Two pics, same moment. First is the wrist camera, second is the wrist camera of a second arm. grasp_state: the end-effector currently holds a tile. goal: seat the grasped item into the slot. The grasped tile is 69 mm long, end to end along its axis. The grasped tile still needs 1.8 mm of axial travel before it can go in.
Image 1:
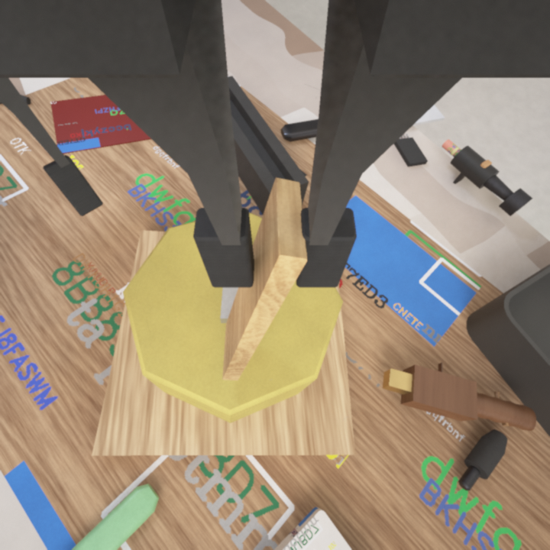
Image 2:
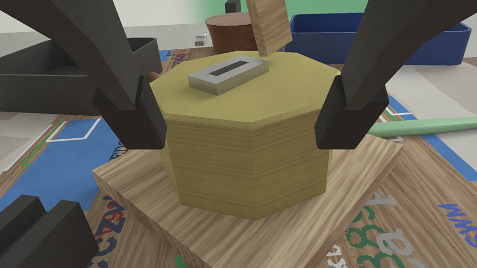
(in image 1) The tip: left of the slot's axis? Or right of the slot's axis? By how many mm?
Left, 4.1 mm
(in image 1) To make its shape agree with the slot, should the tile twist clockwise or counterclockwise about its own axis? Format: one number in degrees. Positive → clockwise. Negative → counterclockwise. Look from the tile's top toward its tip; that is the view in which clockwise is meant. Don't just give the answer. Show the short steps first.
Across its tip, its midline runs from [224, 350] to [238, 351]
Matched to the slot, that would run from [224, 350] to [238, 351]
So it's rolled about 0°
Answer: 0
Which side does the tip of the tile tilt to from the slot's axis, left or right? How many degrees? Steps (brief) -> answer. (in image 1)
Tip at [231, 351]
50 mm back along its center line: [265, 271]
If it were straight, that would be at [230, 294]
The difference has a component of 34.4 px right
At about 4.4 px/mm, that's 34.4 / 4.4 = 7.8 mm
Its top leans asin(7.8 / 50) = 9° that way, so its tip points left
Answer: Left, 9 degrees
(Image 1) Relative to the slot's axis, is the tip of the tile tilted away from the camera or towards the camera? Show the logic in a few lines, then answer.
Tip at [231, 351]
50 mm back along its center line: [265, 271]
If it were straight, that would be at [230, 294]
The difference has a component of 26.0 px away from the camera
At about 3.95 px/mm, that's 26.0 / 3.95 = 6.6 mm
Its top leans asin(6.6 / 50) = 8° that way, so its tip points towards the camera
Answer: Towards
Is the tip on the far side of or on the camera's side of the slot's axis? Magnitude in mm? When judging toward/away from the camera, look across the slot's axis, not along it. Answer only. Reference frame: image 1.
Camera's side, 29.2 mm
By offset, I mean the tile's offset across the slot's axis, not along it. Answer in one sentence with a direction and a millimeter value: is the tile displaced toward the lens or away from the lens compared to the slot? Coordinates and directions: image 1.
It is displaced 29.2 mm toward the lens.
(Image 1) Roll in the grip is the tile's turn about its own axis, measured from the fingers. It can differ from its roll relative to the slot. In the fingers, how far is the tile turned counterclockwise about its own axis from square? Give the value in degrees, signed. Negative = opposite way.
1
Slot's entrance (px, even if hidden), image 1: [245, 279]
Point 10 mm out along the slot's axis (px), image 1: [246, 268]
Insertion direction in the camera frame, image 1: [-0.11, 0.45, 0.88]
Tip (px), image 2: [276, 48]
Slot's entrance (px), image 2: [229, 67]
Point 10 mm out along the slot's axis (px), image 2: [227, 44]
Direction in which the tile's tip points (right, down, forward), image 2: [0.27, 0.83, 0.50]
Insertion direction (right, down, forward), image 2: [0.06, 0.85, 0.52]
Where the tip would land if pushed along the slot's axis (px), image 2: [276, 52]
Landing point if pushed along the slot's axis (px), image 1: [231, 352]
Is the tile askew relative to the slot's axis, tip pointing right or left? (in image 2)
Right
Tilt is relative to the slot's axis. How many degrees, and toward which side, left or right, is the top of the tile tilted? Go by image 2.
12 degrees, left
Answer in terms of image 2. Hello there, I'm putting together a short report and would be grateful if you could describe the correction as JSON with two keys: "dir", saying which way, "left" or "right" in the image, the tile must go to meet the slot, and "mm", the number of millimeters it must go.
{"dir": "left", "mm": 22.1}
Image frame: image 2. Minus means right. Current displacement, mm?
-22.1 mm
